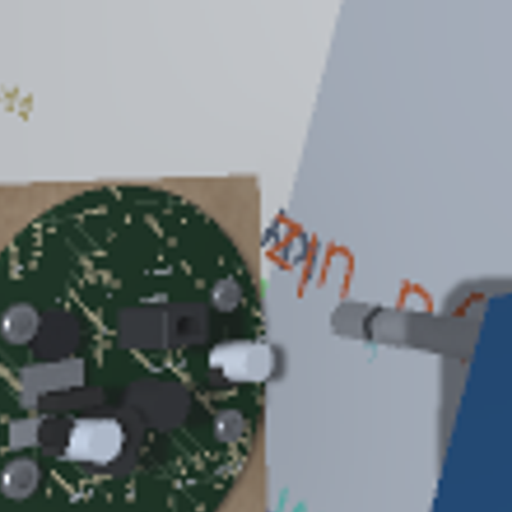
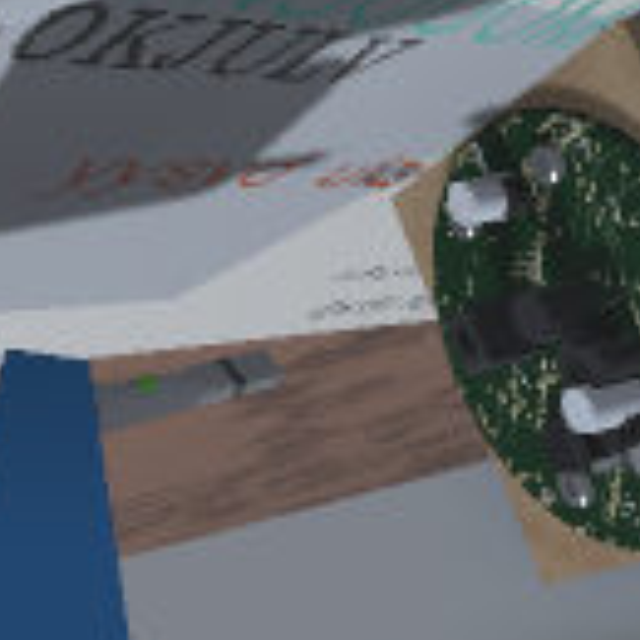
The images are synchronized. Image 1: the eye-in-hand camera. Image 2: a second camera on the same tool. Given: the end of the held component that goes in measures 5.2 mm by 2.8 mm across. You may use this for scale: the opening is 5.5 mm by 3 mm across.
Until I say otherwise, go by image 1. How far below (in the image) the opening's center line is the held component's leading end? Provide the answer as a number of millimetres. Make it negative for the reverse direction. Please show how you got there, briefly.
Tip at (340, 314), opening at (188, 326)
Gap along the axis ≈ 28.9 mm
Pushed straight in, it lands at (199, 313)
Its miss has a component of 12.6 px up in the image
Scale that way ≈ 6.72 px/mm
Offset = 12.6 / 6.72 = 1.9 mm
So: -1.9
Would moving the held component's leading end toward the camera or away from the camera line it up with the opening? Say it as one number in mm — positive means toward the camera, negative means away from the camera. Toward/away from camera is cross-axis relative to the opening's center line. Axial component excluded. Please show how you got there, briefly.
Image 1: tip at (340, 314), opening at (188, 326)
Image 2: tip at (272, 369), opening at (464, 340)
Let g be the gap along the axis, d the offset away from image 1's camera, and s the offset downward in image 1
s ≈ -1.9 mm
In image 1 it looks 20.8 mm out along the axis: 0.67 g + 0.75 d = 20.8
In image 2 it looks -2.0 mm across the axis (down is positive): -1.0 d - 0.03 s = -2.0
Solving: g = 28.7 mm, d = 2.1 mm
So: +2.1
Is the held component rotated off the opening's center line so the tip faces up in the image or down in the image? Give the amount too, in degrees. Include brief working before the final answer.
Tip at (340, 314)
20 mm back along its center line: (449, 336)
If it were straight, that would be at (451, 315)
The difference has a component of 20.6 px down in the image
At about 7.68 px/mm, that's 20.6 / 7.68 = 2.7 mm
Its back end leans asin(2.7 / 20) = 8° that way, so its tip points up in the image
So: up, 8°
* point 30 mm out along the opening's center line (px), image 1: (335, 328)
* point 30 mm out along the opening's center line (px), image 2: (276, 384)
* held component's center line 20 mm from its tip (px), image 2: (145, 398)
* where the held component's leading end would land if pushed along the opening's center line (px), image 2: (452, 327)
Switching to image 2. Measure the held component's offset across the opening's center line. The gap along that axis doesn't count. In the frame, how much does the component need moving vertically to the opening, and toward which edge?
2.0 mm, toward the bottom edge
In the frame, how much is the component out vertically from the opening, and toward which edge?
2.0 mm, toward the top edge
